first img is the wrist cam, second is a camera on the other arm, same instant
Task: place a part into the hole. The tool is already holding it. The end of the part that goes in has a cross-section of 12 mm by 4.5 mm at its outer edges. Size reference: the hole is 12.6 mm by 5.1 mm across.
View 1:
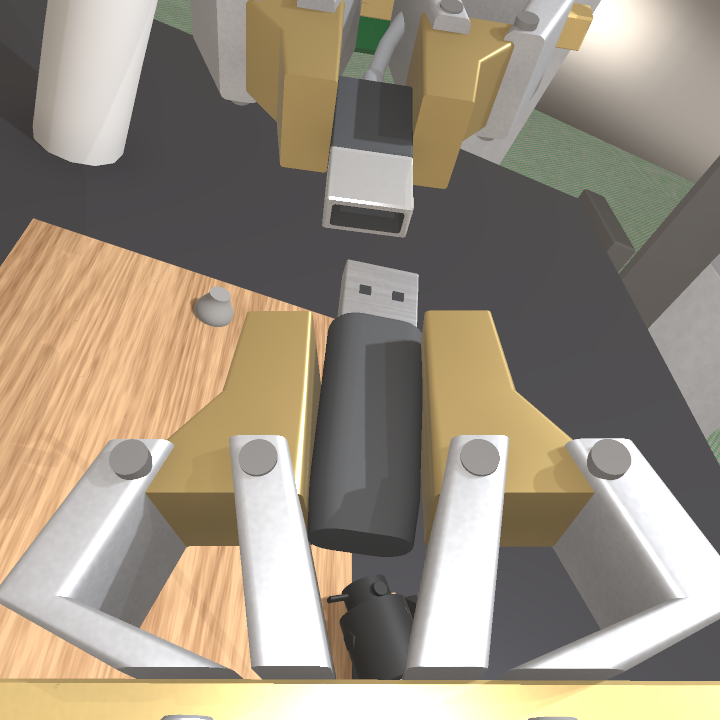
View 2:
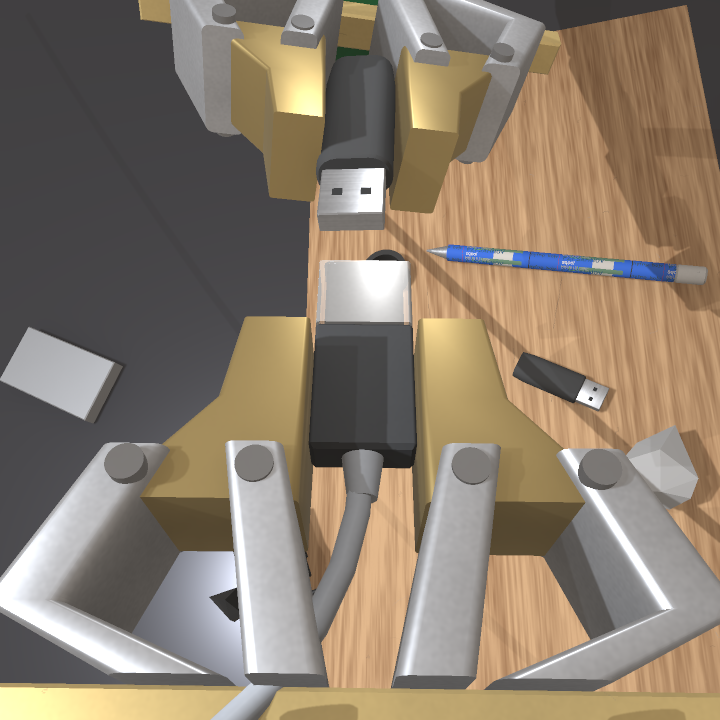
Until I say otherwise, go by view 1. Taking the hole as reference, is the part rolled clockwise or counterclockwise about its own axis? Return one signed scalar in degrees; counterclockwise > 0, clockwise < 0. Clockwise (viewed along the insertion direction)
-5

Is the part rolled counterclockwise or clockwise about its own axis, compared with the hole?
clockwise

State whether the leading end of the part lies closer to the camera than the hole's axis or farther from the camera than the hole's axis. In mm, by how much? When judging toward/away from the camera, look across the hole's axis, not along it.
farther, 0.4 mm

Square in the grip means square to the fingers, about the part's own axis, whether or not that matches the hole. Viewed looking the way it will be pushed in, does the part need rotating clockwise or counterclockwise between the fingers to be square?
counterclockwise

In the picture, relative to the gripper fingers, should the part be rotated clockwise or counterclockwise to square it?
It should be rotated counterclockwise.

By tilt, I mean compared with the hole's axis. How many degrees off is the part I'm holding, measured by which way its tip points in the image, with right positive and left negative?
2°

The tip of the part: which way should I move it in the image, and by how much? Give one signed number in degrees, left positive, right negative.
2°
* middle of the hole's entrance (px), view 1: [366, 219]
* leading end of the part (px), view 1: [380, 274]
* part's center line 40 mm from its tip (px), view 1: [362, 506]
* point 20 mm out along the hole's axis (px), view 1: [362, 310]
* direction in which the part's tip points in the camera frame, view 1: [0.07, -0.84, 0.54]
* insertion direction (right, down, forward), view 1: [0.04, -0.84, 0.54]
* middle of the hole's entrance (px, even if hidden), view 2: [364, 273]
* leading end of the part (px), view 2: [350, 222]
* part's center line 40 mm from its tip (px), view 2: [361, 88]
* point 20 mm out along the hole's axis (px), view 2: [365, 192]
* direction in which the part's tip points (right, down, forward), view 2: [-0.05, 0.83, -0.55]
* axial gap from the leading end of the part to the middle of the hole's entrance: 12.1 mm
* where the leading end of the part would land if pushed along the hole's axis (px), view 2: [349, 273]
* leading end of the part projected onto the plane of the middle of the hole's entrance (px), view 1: [381, 221]
